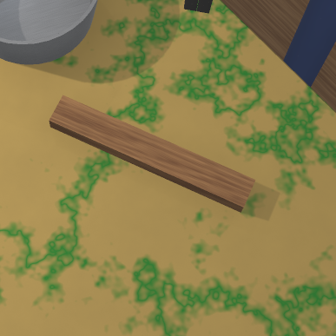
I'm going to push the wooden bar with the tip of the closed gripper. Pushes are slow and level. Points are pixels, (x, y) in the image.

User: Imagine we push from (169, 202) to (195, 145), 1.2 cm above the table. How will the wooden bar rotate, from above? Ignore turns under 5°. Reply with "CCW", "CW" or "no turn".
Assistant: CCW
